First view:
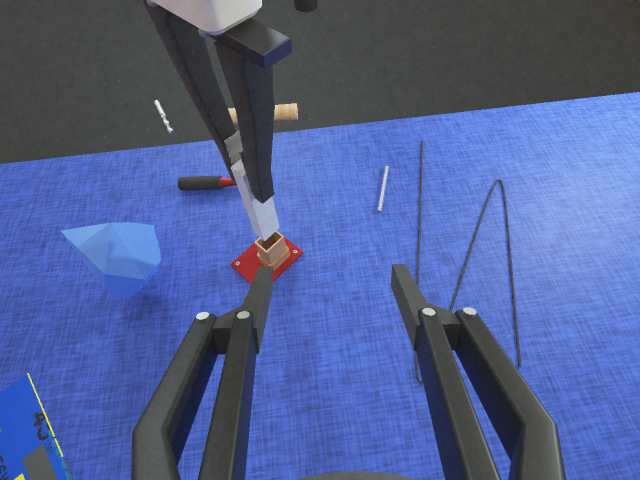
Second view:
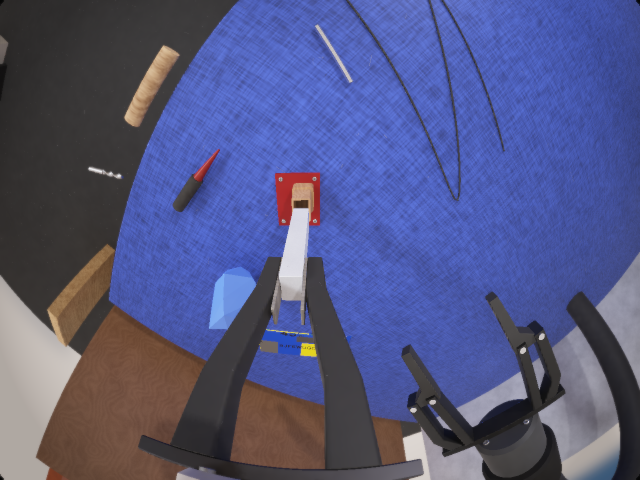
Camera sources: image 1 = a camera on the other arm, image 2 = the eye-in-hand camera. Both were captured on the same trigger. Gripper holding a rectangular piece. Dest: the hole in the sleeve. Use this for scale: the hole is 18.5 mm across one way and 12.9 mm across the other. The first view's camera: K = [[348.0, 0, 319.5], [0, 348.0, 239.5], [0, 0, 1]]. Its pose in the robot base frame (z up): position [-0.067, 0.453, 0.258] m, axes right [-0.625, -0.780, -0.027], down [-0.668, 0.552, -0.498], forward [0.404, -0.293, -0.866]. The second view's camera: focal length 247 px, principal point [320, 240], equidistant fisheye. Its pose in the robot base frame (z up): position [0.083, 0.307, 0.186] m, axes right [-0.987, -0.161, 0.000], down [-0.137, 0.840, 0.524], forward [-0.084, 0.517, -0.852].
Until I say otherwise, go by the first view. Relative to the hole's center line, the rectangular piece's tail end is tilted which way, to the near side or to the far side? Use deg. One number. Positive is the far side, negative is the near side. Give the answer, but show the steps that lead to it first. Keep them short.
Tip at [267, 230]
30 mm back along its center line: [261, 210]
If it were straight, that would be at [261, 210]
The difference has a component of 0.0 px to the near side
At about 1.06 px/mm, that's 0.0 / 1.06 = 0.0 mm
Its tail end leans asin(0.0 / 30) = 0° that way
Final answer: 0
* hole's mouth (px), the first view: [269, 239]
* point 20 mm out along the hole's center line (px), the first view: [265, 227]
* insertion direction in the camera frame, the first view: [0.03, 0.50, 0.87]
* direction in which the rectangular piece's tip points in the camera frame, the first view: [0.03, 0.50, 0.87]
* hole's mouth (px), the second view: [301, 210]
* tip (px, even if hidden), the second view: [301, 218]
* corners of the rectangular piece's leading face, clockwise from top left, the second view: [294, 208], [308, 208], [308, 227], [295, 227]
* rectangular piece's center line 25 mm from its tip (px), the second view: [299, 234]
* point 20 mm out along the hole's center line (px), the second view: [299, 220]
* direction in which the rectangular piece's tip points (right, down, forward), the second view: [0.00, -0.52, 0.85]
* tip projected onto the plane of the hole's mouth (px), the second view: [302, 210]
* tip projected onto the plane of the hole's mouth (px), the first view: [270, 240]
